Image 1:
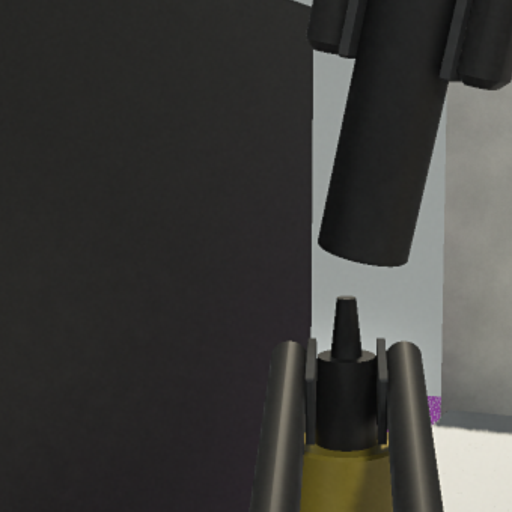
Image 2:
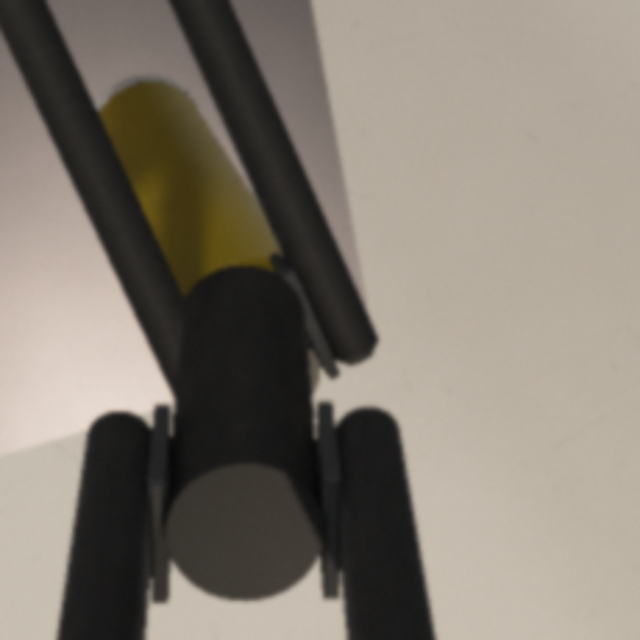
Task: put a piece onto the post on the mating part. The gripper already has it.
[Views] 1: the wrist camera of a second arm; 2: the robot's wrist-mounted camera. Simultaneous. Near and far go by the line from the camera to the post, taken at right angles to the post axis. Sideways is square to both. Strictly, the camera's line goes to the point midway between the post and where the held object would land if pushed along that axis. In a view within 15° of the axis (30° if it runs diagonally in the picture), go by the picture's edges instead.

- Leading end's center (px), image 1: (362, 252)
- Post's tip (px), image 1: (346, 297)
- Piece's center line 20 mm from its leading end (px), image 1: (390, 122)
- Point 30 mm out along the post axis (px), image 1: (346, 122)
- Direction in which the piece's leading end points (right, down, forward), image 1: [-0.20, 0.95, 0.22]
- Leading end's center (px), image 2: (242, 322)
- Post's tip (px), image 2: (302, 415)
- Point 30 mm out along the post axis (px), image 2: (375, 548)
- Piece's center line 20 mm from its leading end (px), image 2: (243, 407)
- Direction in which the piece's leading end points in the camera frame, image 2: [-0.05, -0.38, 0.93]
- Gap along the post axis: 10.9 mm
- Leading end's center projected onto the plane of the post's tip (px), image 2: (220, 282)
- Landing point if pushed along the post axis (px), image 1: (362, 323)
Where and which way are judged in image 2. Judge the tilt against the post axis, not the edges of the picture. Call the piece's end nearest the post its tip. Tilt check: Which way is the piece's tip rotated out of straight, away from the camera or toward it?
The tip is rotated 6° away from the camera.
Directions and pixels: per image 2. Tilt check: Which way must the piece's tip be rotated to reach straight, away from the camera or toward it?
The tip must be rotated 6° toward the camera.
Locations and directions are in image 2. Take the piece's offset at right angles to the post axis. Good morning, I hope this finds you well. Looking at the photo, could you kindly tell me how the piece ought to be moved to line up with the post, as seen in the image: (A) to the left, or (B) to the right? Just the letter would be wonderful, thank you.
B
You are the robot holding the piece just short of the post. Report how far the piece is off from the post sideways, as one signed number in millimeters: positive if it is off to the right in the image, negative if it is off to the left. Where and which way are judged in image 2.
-0.9 mm
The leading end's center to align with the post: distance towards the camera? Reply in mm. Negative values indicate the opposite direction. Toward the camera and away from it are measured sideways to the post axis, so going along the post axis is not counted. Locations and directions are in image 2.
-21.0
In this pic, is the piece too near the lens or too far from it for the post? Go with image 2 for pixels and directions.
Too near
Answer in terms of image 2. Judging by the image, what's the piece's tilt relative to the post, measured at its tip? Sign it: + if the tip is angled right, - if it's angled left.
11°
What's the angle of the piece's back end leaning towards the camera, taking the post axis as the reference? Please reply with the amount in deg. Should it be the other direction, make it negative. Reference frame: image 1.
+5
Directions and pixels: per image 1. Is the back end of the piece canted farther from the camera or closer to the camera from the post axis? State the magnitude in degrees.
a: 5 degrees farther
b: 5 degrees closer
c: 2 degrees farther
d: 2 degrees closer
b
